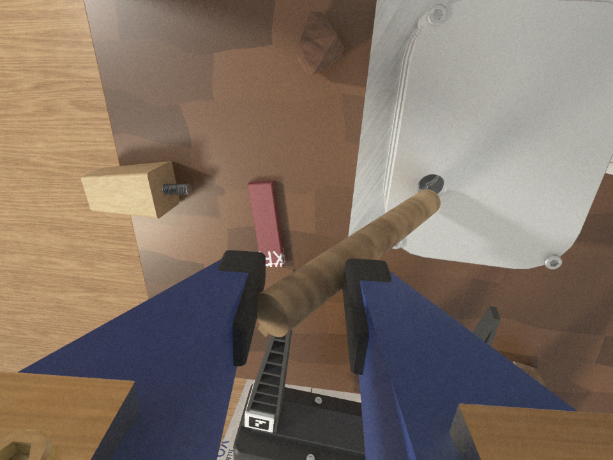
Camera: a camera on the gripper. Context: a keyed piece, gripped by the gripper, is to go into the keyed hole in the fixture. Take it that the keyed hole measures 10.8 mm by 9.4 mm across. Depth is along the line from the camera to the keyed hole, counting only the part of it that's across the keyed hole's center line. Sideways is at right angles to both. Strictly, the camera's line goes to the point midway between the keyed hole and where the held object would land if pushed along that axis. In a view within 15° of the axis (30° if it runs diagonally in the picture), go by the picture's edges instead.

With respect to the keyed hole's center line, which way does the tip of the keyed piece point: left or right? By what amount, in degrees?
right, 24°

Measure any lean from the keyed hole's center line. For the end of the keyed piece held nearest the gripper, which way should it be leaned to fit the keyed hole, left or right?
right

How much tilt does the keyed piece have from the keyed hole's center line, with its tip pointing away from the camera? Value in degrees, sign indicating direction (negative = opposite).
15

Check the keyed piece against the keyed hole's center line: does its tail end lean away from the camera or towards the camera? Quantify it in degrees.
towards, 15°

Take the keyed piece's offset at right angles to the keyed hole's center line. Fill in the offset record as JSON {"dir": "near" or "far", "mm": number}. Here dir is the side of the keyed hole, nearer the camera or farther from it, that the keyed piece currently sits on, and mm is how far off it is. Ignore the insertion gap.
{"dir": "far", "mm": 1}

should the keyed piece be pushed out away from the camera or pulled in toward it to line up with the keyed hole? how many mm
pulled in toward the camera, 1 mm

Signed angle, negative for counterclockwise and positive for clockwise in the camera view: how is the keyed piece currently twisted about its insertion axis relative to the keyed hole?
21°

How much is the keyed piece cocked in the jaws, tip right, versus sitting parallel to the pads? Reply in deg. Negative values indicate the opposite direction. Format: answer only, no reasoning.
36
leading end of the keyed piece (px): (427, 202)
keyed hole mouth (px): (431, 187)
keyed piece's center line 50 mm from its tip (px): (348, 259)
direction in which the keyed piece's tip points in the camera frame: [0.61, -0.32, 0.73]
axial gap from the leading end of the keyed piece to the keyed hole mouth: 9 mm
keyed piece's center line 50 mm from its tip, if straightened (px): (458, 285)
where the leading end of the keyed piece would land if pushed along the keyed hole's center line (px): (423, 192)
